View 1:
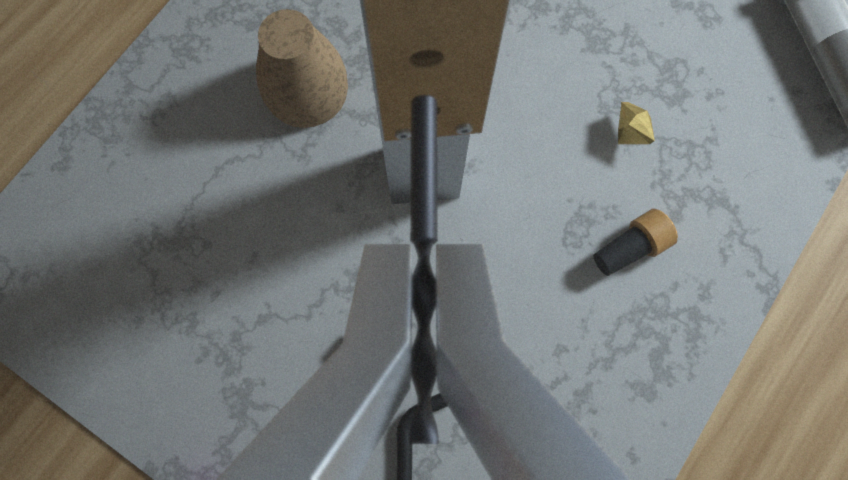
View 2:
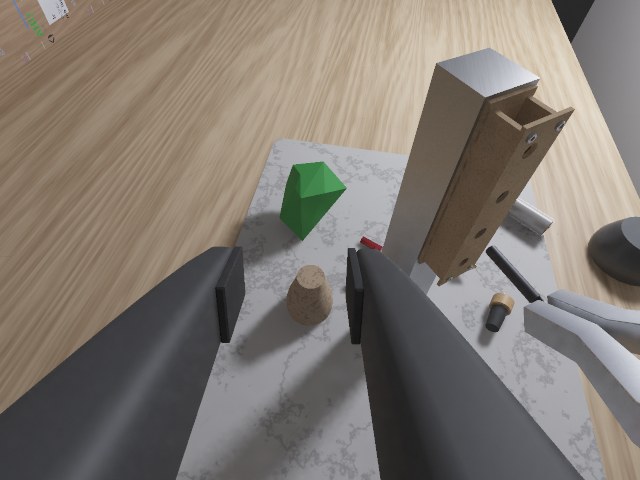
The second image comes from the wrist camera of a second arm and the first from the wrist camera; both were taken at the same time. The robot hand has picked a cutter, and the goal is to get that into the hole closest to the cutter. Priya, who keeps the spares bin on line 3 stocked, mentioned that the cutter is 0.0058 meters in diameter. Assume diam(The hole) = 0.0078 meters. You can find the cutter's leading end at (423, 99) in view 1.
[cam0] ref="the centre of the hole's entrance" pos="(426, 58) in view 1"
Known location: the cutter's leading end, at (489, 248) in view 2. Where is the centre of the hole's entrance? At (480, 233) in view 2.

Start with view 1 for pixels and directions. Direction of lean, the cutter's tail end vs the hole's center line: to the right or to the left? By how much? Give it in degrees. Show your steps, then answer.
Leading end at (423, 99)
50 mm back along its center line: (423, 324)
If it were straight, that would be at (446, 323)
The difference has a component of 22.4 px to the left
At about 4.91 px/mm, that's 22.4 / 4.91 = 4.6 mm
Its tail end leans asin(4.6 / 50) = 5° that way, so its leading end points to the right
Final answer: 5° left
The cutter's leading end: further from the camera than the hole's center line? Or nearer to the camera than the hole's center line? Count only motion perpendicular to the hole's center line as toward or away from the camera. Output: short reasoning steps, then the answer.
View 1: leading end at (423, 99), hole at (426, 58)
View 2: leading end at (489, 248), hole at (480, 233)
Let g be the gap along the axis, d the offset away from view 1's camera, and s the offset to the right in view 1
s ≈ -1.5 mm
In view 1 it looks 8.6 mm out along the axis: 0.87 g + 0.49 d = 8.6
In view 2 it looks 2.3 mm across the axis (down is positive): 0.64 d - 0.77 s = 2.3
Solving: g = 8.9 mm, d = 1.8 mm
Final answer: Further
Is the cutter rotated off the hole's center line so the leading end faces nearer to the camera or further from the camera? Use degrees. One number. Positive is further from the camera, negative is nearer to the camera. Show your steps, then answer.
Leading end at (423, 99)
50 mm back along its center line: (423, 324)
If it were straight, that would be at (446, 323)
The difference has a component of 0.2 px nearer to the camera
At about 0.61 px/mm, that's 0.2 / 0.61 = 0.3 mm
Its tail end leans asin(0.3 / 50) = 0° that way
Final answer: 0
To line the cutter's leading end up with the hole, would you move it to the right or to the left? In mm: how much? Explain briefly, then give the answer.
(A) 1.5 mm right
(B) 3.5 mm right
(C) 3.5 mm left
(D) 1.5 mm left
Leading end at (423, 99), hole at (426, 58)
Gap along the axis ≈ 8.8 mm
Pushed straight in, it lands at (420, 63)
Its miss has a component of 6.7 px to the left
Scale that way ≈ 4.47 px/mm
Offset = 6.7 / 4.47 = 1.5 mm
Final answer: A
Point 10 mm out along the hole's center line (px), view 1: (430, 100)
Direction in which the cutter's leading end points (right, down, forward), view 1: [0.00, -0.97, 0.25]
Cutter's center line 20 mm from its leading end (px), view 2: (516, 278)
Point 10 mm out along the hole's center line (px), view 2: (494, 246)
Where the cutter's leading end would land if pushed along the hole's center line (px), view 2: (477, 236)
